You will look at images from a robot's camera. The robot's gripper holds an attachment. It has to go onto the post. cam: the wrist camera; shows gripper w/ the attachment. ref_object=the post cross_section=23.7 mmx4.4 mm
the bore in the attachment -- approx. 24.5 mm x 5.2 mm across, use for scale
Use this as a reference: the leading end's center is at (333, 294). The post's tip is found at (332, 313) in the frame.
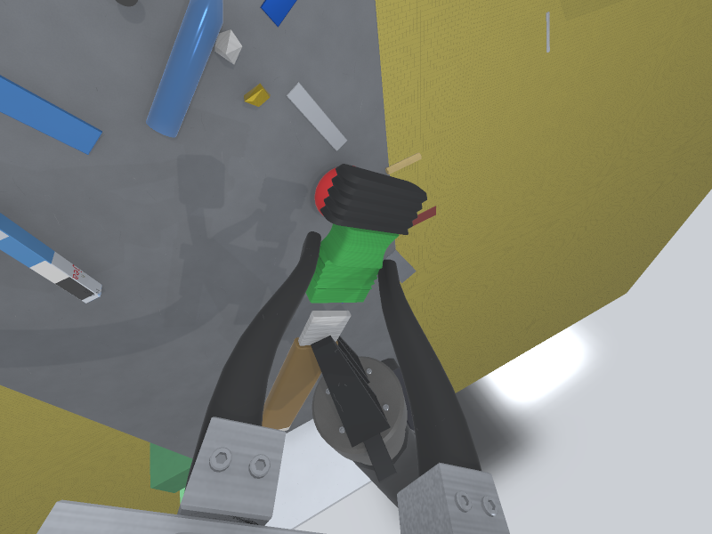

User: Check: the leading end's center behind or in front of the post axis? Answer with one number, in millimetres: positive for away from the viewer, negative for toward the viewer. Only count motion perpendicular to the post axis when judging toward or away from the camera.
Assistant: +4.3
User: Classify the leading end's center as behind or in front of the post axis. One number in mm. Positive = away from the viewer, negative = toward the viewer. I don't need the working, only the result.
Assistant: +4.3
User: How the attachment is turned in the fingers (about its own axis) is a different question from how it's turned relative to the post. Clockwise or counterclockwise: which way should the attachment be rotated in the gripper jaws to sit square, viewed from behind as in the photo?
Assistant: Clockwise
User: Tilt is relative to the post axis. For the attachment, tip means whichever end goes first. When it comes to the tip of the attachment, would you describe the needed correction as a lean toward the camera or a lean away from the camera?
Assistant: Away
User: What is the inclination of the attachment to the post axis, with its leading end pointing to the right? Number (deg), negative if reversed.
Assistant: +2
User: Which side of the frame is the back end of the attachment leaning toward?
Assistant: Left
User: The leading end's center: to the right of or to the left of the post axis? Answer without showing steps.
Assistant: Left
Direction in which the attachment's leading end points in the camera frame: [-0.38, 0.79, 0.48]
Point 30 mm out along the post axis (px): (353, 273)
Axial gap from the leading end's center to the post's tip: 9.1 mm
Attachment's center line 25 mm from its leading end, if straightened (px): (351, 259)
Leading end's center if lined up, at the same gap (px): (338, 302)
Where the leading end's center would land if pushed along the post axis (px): (327, 305)
